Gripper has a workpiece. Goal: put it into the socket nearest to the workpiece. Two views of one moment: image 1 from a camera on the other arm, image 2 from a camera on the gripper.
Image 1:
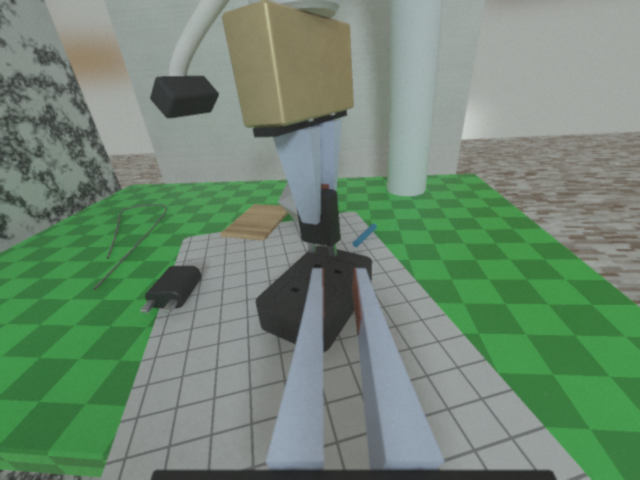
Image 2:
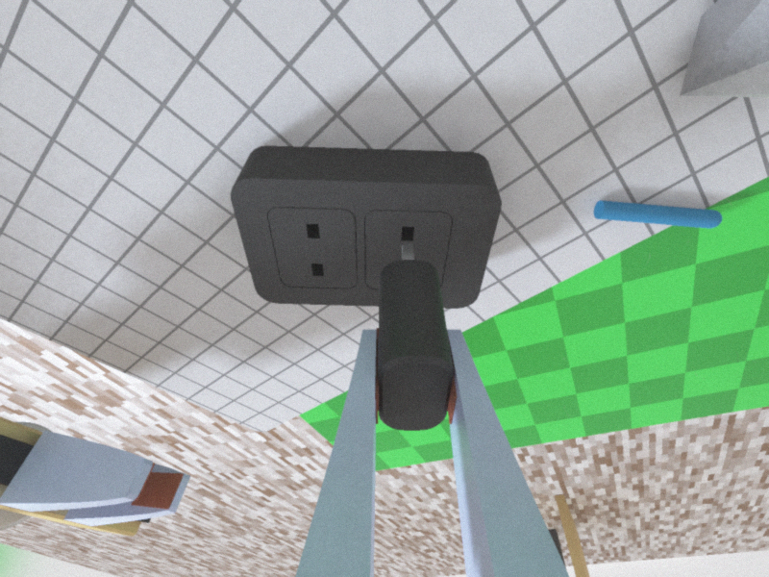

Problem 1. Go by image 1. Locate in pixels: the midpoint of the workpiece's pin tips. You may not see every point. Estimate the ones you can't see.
[322, 253]
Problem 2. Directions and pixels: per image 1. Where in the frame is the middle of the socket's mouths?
[327, 268]
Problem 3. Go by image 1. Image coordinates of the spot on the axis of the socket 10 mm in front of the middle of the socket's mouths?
[327, 260]
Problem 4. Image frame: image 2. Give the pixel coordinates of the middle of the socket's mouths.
[406, 253]
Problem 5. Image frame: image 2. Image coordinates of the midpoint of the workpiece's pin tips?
[406, 271]
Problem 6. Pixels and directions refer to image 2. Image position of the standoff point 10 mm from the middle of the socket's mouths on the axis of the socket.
[406, 269]
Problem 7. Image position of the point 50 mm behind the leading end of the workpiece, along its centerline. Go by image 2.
[412, 370]
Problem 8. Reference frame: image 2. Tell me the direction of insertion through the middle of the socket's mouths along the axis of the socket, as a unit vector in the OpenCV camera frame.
[0.02, -0.70, 0.71]
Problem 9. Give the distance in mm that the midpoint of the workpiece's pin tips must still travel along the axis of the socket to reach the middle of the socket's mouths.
16.6 mm
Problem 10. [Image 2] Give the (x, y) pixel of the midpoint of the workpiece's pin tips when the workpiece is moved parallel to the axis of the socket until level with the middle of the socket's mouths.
[405, 246]
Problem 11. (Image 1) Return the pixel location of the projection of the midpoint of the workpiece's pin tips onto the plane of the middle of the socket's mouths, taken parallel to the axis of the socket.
[323, 268]
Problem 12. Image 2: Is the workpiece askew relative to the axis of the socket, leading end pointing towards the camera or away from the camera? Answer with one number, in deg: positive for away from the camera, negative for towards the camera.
3
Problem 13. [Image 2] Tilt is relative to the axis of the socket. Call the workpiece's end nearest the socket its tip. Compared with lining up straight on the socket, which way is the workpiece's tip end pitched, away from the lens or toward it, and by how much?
Away from the lens, 3°
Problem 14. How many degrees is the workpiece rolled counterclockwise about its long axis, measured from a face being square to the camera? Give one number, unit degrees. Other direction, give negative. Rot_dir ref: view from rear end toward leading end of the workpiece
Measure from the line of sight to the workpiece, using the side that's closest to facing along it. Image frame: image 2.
-5
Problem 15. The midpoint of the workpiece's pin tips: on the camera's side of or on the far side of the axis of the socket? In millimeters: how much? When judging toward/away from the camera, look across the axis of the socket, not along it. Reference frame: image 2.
Camera's side, 4.3 mm
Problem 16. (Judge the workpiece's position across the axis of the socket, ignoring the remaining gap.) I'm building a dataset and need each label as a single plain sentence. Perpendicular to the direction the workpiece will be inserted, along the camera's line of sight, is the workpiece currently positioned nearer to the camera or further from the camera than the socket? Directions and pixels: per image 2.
It is positioned nearer to the camera.
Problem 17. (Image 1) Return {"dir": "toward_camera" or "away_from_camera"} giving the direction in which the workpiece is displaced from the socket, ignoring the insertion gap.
{"dir": "away_from_camera"}
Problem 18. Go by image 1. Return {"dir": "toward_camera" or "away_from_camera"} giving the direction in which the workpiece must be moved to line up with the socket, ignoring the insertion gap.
{"dir": "toward_camera"}
